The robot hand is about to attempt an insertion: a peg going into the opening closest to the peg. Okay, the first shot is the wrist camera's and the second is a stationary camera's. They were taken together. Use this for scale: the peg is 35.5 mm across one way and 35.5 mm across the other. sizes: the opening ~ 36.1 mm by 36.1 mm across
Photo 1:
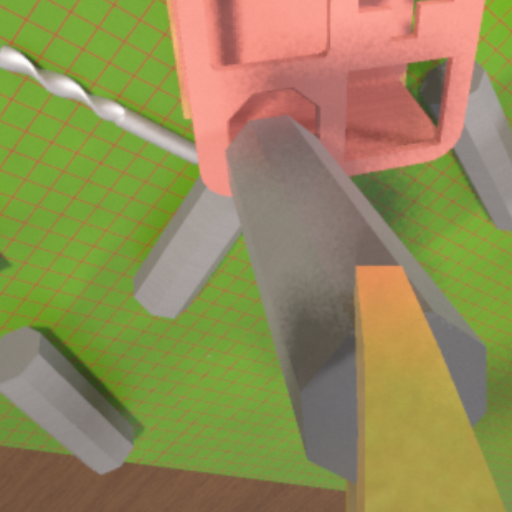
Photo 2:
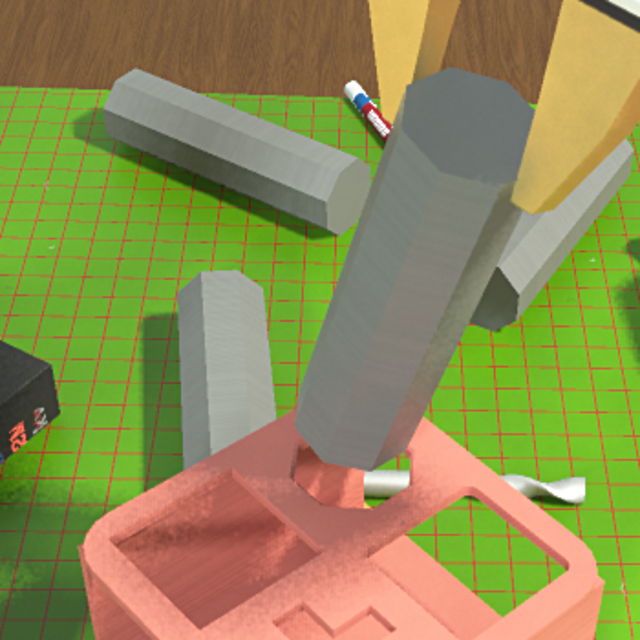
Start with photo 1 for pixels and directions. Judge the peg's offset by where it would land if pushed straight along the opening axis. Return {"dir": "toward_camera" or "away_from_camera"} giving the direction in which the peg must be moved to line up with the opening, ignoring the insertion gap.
{"dir": "toward_camera"}
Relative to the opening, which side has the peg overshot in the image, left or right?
Left
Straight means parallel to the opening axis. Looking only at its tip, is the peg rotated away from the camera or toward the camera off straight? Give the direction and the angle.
Away from the camera, 18°
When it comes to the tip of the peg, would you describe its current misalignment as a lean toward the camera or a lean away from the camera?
Away
